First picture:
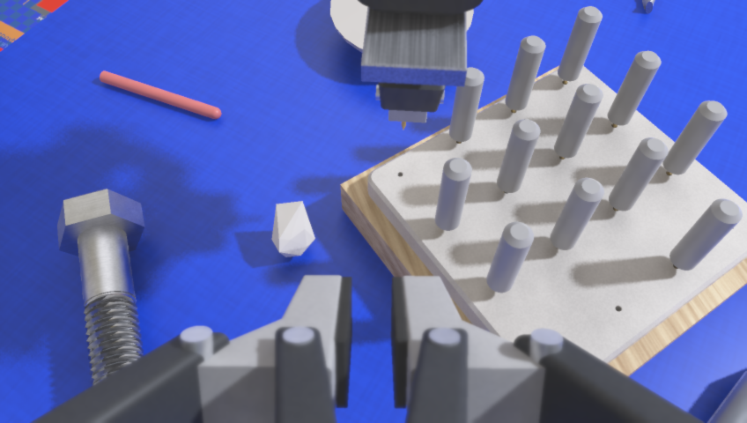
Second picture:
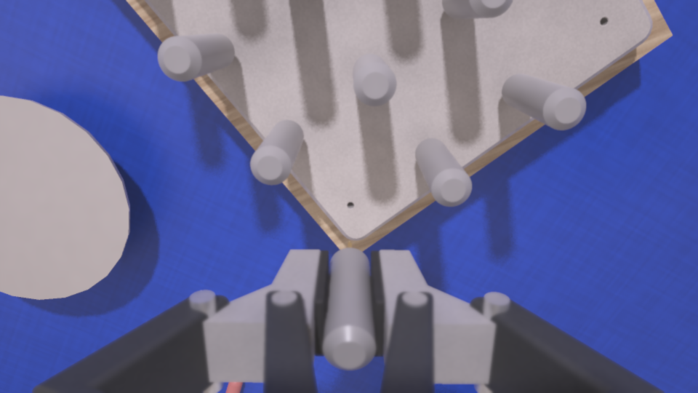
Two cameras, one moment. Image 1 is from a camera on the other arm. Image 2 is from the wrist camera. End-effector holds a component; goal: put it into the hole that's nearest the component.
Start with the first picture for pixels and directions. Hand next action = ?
It's lined up and straight, so slide it straight in.
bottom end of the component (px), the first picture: [403, 129]
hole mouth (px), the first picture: [400, 174]
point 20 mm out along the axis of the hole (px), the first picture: [402, 144]
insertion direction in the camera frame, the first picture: [0.00, 0.54, 0.84]
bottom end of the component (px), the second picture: [349, 241]
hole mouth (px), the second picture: [350, 205]
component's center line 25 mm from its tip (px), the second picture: [349, 285]
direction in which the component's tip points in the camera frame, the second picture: [0.00, -0.33, 0.94]
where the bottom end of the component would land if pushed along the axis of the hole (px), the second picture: [350, 205]
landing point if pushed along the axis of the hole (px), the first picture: [400, 173]
